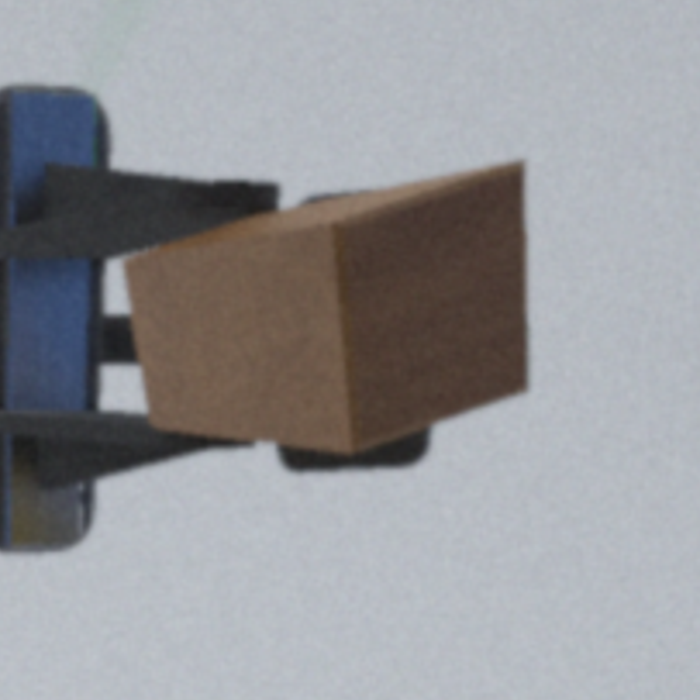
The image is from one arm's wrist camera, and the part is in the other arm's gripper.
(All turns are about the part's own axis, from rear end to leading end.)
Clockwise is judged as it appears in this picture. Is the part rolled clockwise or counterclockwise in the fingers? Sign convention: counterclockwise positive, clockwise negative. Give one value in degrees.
16
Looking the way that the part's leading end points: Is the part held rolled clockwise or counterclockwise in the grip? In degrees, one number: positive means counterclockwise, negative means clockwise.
-16
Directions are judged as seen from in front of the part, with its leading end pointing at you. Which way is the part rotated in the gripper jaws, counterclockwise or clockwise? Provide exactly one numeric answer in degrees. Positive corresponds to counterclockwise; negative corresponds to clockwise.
16
